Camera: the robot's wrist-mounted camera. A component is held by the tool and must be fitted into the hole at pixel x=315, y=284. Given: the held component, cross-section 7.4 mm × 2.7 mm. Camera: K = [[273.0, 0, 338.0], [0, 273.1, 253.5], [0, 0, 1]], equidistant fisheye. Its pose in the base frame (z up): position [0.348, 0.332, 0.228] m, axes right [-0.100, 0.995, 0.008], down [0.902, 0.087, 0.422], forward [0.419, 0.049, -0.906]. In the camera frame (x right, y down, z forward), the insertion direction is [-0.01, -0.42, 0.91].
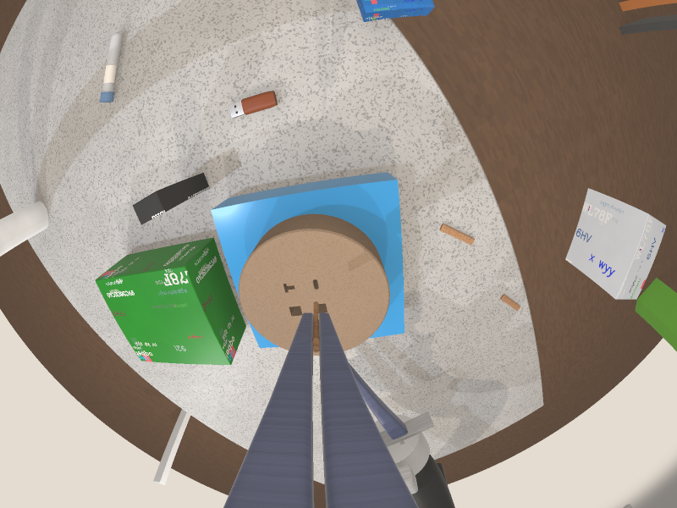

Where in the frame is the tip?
[316, 307]
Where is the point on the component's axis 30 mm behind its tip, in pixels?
[316, 334]
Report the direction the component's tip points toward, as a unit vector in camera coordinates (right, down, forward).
[-0.08, -0.21, 0.97]
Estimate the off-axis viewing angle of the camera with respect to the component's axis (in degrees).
24°
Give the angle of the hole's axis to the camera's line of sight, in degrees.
32°
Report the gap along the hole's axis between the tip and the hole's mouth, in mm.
35.3 mm
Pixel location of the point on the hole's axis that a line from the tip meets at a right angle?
[312, 317]
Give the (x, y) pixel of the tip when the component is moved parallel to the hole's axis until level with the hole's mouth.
[319, 275]
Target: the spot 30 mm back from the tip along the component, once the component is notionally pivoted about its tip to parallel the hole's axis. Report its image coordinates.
[312, 345]
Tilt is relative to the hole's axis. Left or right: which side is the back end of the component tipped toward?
Right
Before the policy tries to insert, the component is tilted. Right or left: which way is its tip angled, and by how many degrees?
Left, 2 degrees
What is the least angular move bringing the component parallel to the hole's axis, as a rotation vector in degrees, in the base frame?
[3, 13, 0]
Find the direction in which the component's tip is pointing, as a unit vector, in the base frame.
[0.22, -0.05, -0.97]
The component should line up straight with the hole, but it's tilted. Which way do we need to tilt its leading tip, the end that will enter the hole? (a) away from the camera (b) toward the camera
b
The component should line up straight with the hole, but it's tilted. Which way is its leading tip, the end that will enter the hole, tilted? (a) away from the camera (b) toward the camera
a
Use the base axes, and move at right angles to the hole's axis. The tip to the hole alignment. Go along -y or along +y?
-y
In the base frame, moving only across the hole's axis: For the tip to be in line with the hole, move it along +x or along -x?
+x
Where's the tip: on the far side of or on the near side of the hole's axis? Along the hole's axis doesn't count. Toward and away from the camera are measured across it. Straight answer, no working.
near side
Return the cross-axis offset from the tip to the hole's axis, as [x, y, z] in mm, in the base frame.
[7.1, -1.9, 0.0]
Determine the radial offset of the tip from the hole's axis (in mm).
7.4 mm
